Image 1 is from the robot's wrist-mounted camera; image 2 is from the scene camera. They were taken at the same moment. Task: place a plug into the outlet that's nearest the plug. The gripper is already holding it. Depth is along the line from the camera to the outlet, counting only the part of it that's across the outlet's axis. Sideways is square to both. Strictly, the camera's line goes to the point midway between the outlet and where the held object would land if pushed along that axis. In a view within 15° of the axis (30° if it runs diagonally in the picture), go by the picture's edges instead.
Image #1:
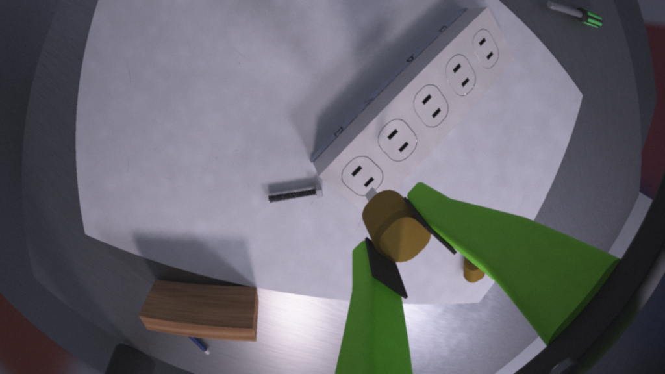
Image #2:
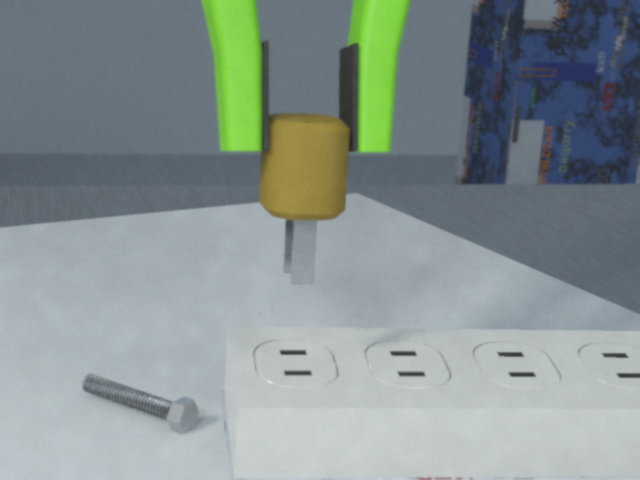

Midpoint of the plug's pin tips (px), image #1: [377, 197]
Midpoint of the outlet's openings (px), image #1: [363, 176]
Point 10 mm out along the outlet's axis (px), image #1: [368, 183]
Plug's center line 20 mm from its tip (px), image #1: [387, 213]
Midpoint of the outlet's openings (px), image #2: [295, 362]
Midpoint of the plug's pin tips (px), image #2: [298, 278]
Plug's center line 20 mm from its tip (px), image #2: [301, 208]
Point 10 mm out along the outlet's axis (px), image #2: [297, 331]
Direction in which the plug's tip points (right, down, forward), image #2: [-0.05, 0.98, 0.21]
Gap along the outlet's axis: 27 mm
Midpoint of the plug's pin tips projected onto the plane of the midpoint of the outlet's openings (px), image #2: [291, 362]
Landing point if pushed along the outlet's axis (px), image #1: [361, 177]
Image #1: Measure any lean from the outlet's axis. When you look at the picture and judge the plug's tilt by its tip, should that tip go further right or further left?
The tip should go further left.
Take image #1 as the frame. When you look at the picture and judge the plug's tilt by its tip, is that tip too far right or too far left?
The tip is too far right.
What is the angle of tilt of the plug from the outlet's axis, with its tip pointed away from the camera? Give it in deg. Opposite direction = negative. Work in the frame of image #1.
9.7
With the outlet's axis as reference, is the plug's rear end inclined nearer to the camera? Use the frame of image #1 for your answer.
Yes
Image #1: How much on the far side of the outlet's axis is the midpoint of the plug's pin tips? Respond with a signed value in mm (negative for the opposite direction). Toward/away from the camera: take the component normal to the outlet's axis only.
0
